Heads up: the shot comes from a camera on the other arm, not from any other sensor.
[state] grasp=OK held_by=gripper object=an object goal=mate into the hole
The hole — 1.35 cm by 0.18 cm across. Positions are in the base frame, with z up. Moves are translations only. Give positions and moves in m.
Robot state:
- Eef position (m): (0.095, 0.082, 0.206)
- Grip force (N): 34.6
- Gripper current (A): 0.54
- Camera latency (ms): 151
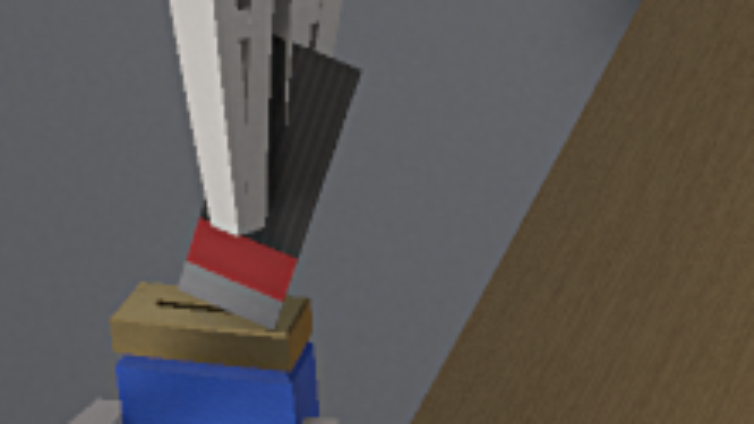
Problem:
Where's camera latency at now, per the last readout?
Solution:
151 ms
